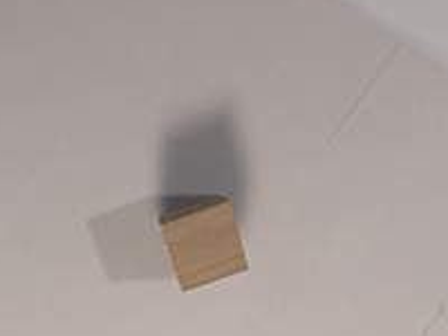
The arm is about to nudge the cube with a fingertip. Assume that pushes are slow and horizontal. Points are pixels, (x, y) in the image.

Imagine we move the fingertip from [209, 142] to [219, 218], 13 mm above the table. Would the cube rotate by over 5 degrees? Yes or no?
Yes
